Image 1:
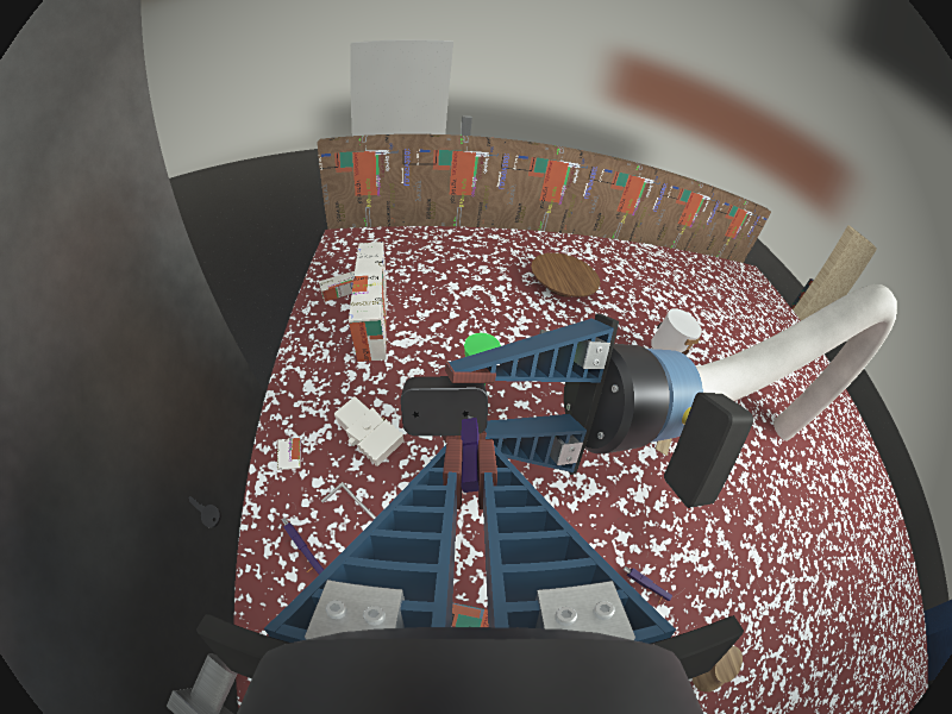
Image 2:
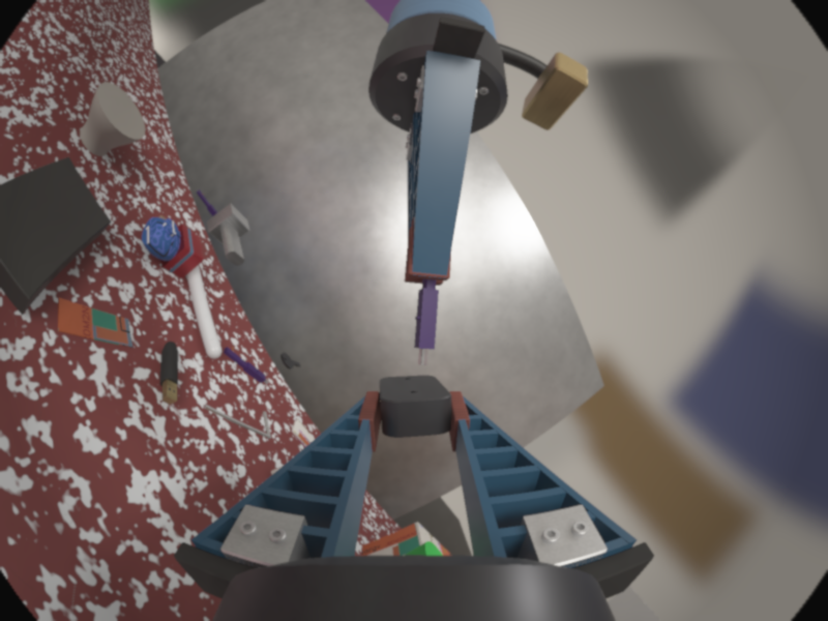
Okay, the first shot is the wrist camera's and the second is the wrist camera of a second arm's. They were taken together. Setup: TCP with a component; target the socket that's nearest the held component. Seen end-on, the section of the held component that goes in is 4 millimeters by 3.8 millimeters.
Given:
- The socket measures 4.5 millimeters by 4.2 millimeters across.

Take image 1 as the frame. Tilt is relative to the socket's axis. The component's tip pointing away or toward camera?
away

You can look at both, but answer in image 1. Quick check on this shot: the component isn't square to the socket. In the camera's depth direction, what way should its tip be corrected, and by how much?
Toward the camera, 6.9°

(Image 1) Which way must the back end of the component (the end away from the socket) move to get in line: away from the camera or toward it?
Away from the camera

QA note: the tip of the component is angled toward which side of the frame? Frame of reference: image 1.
Right

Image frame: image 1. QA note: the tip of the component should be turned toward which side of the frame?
Left

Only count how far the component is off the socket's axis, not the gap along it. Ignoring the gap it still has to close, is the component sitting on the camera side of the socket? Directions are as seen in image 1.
Yes

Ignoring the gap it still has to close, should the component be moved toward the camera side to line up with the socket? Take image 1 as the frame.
No

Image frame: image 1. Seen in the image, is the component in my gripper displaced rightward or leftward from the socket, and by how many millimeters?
Rightward, 2.3 mm

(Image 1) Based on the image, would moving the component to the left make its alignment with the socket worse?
No
